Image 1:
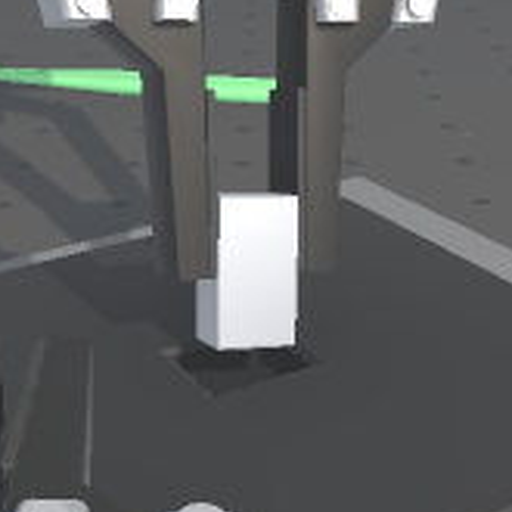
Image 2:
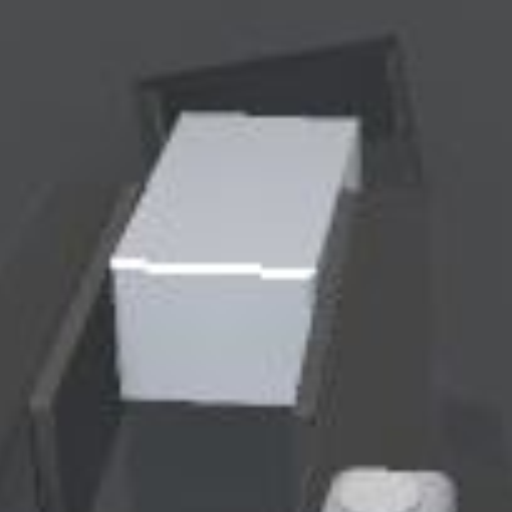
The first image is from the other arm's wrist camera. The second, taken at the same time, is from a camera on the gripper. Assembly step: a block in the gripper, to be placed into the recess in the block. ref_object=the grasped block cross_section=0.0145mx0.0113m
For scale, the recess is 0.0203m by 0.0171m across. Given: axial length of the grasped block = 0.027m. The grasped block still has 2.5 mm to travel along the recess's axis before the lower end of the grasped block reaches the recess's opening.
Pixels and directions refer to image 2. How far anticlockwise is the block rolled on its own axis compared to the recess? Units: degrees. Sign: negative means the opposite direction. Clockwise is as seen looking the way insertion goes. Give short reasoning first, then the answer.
Across its tip, its midline runs from (186, 173) to (359, 180)
Matched to the recess, that would run from (189, 186) to (358, 166)
So it's rolled about 10° clockwise
Answer: -10

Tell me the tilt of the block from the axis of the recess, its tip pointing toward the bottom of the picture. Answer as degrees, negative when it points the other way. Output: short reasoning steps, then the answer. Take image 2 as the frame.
Tip at (273, 176)
20 mm back along its center line: (231, 292)
If it were straight, that would be at (267, 220)
The difference has a component of 74.4 px toward the bottom of the picture
At about 13.34 px/mm, that's 74.4 / 13.34 = 5.6 mm
Its rear end leans asin(5.6 / 20) = 16° that way, so its tip points toward the top of the picture
Answer: -16

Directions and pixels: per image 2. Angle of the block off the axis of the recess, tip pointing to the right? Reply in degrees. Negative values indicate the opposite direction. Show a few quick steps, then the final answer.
Tip at (273, 176)
20 mm back along its center line: (231, 292)
If it were straight, that would be at (267, 220)
The difference has a component of 38.5 px to the left
At about 13.61 px/mm, that's 38.5 / 13.61 = 2.8 mm
Its rear end leans asin(2.8 / 20) = 8° that way, so its tip points to the right
Answer: 8

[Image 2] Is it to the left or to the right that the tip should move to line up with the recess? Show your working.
Tip at (273, 176), recess at (286, 171)
Gap along the axis ≈ 2.5 mm
Pushed straight in, it lands at (273, 171)
Its miss has a component of 12.5 px to the left
Scale that way ≈ 11.86 px/mm
Offset = 12.5 / 11.86 = 1.1 mm
Answer: right
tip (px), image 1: (245, 343)
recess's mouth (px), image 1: (240, 356)
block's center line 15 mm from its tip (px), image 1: (246, 260)
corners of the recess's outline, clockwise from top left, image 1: (168, 351), (262, 324), (313, 361), (215, 392)
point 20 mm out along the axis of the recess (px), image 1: (238, 255)
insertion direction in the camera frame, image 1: [0.03, 0.88, 0.47]
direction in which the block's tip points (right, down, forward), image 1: [-0.01, 0.99, 0.17]
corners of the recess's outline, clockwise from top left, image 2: (147, 92), (387, 51), (420, 247), (186, 290)
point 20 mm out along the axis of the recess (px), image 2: (282, 213)
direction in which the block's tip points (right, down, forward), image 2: [0.03, -0.43, 0.90]
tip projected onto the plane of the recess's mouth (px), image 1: (245, 355)

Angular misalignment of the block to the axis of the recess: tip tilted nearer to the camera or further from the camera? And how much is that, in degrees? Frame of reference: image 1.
nearer, 18°
